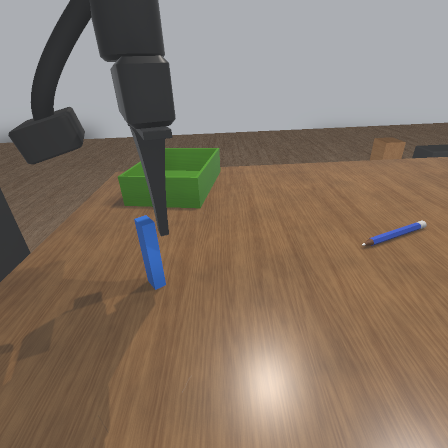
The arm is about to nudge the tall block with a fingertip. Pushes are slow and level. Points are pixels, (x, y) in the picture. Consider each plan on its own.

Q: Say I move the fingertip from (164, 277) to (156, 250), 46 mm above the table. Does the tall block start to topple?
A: Yes.

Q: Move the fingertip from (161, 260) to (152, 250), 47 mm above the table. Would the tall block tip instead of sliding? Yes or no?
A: Yes
